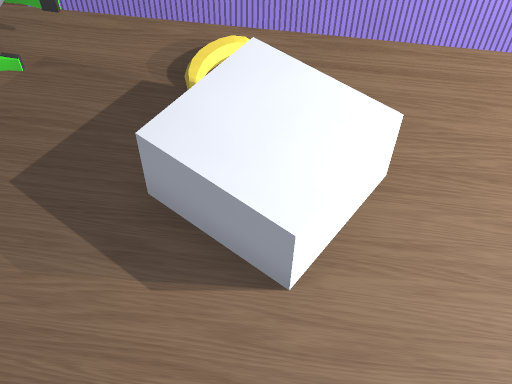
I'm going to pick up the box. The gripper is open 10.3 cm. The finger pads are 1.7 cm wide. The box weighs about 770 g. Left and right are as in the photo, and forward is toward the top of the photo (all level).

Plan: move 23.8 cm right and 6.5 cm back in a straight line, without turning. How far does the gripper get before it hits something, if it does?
About 22.1 cm
